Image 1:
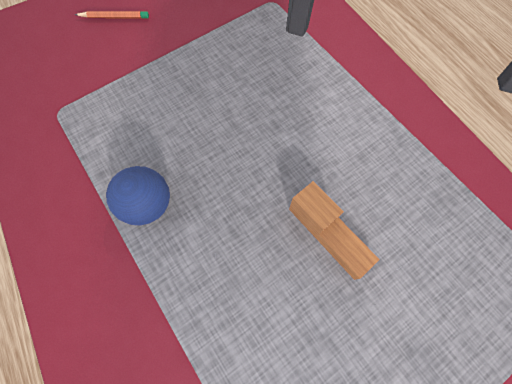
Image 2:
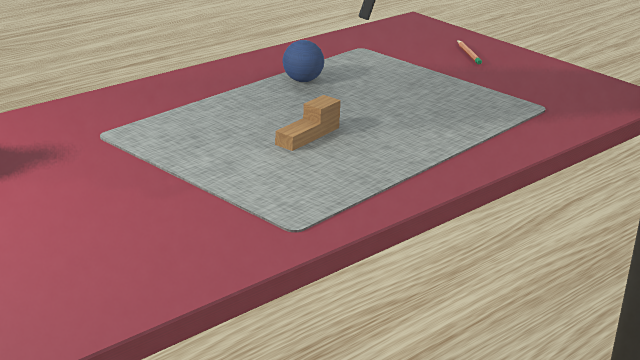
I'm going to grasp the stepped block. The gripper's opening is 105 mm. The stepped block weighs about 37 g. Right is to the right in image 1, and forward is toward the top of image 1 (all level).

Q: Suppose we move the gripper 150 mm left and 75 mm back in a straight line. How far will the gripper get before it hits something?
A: All the way
